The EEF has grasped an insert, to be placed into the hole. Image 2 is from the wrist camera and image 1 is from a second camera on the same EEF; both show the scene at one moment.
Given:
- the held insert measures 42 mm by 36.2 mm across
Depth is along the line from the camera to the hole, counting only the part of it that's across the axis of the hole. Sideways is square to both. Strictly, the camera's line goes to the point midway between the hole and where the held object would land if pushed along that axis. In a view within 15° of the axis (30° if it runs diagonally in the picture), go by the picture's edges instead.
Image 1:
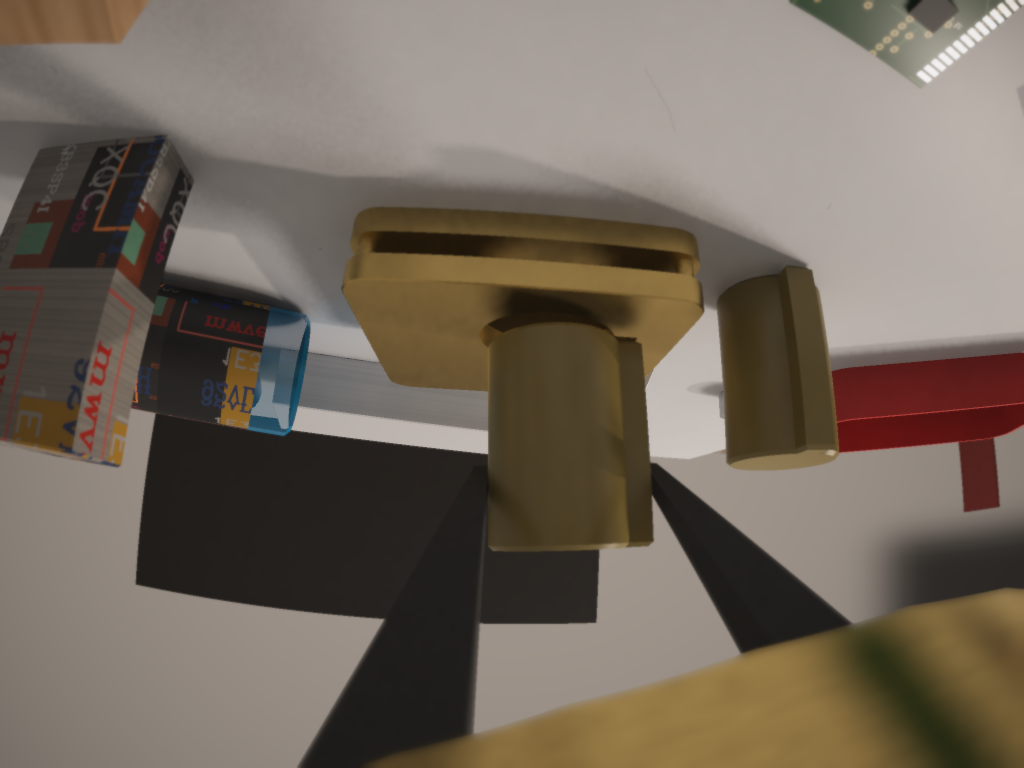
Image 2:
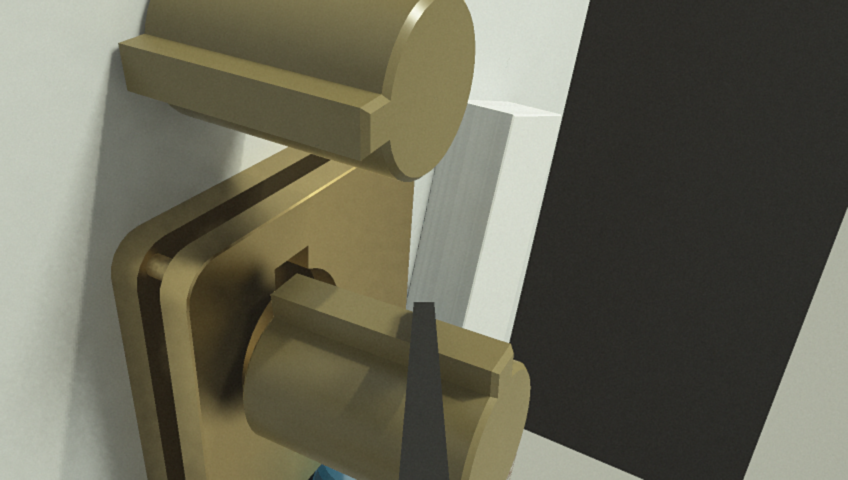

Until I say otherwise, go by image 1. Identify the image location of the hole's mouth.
(547,339)
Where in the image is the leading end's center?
(553,345)
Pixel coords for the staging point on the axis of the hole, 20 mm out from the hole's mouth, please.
(545,405)
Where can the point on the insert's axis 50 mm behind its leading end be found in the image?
(558,529)
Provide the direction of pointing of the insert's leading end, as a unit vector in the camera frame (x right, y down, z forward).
[-0.01, -0.96, 0.28]
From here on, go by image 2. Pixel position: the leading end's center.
(289,363)
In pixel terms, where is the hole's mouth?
(294,342)
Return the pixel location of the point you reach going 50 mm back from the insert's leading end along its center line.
(477,437)
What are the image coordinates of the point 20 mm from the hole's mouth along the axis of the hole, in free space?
(360,370)
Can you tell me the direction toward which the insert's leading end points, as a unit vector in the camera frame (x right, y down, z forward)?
[-0.88, -0.25, 0.41]
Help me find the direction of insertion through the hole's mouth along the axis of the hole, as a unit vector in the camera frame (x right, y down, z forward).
[-0.88, -0.29, 0.38]
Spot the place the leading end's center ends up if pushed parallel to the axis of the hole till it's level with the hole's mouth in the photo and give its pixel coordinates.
(274,356)
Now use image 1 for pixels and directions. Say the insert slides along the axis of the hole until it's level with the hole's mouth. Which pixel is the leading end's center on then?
(553,329)
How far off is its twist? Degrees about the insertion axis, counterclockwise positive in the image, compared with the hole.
+2
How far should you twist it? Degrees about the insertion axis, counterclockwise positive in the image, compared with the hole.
-2
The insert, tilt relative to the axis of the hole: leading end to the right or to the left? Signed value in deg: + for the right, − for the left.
-3
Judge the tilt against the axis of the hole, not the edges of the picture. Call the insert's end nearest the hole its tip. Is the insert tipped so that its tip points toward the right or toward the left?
Its tip points toward the left.
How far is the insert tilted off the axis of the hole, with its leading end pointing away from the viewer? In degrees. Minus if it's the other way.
0
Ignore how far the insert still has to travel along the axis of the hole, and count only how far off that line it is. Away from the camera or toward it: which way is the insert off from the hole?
toward
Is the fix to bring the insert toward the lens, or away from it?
Away from the lens, 8 mm.
